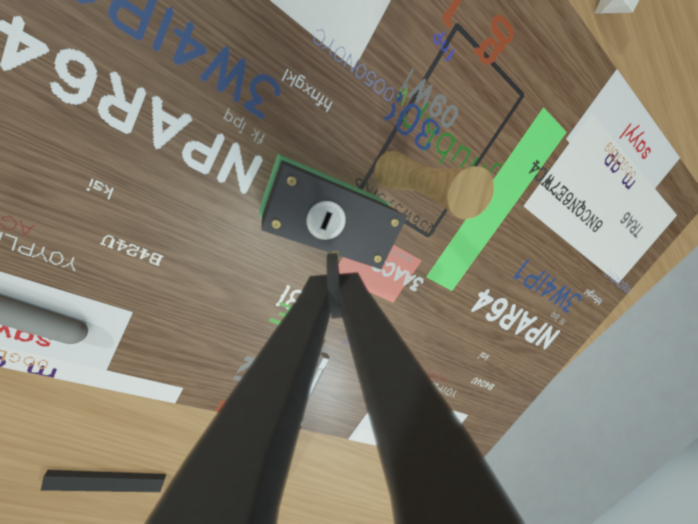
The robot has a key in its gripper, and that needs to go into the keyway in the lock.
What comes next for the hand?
Swing the key's back end 12° to the right and 4° toward the bottom of the picture, pivoting on its leading end. Turn it 28° clockwise, as seen from its back end. Move the key 2.1 mm to the left and 13.7 mm toward the top of the picture. Then push it straight in.
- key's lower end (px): (335, 253)
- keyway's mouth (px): (326, 220)
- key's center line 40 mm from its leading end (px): (334, 288)
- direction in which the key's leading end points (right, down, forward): [-0.04, -0.33, 0.94]
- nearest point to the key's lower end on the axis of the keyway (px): (330, 226)
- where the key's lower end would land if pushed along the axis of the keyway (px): (331, 246)
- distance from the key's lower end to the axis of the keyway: 13.8 mm
